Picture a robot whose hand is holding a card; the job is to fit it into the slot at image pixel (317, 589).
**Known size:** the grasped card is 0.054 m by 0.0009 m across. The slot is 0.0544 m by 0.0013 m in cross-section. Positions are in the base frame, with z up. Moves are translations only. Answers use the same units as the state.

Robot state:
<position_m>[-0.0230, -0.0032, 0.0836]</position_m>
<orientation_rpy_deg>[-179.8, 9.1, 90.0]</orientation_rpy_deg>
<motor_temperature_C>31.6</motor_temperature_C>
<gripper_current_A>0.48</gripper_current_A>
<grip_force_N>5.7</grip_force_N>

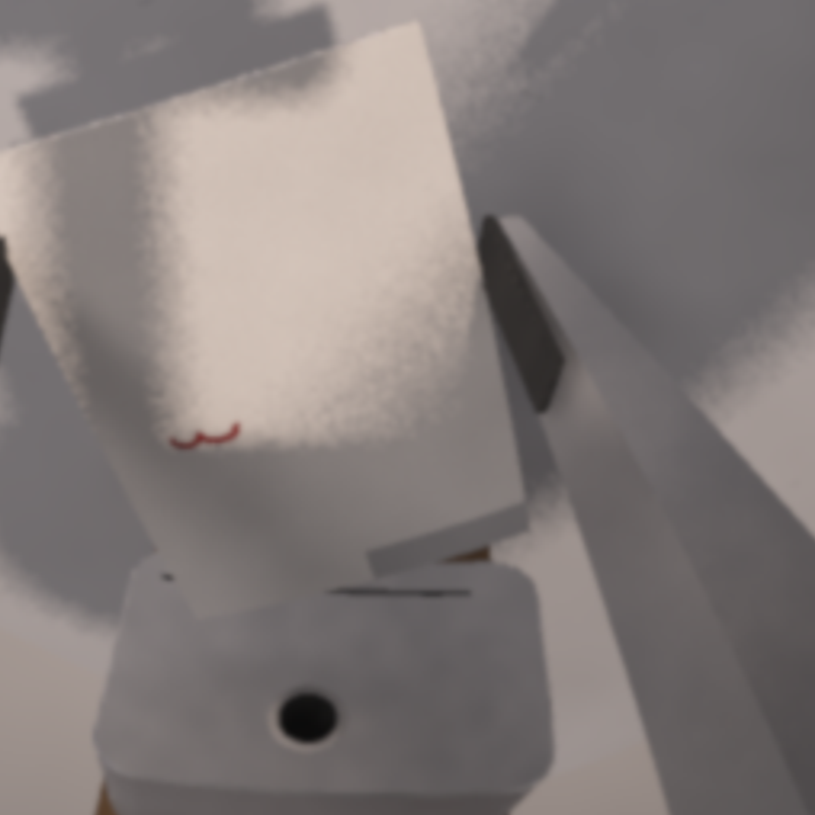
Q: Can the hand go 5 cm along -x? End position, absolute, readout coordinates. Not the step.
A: [-0.0730, -0.0032, 0.0836]
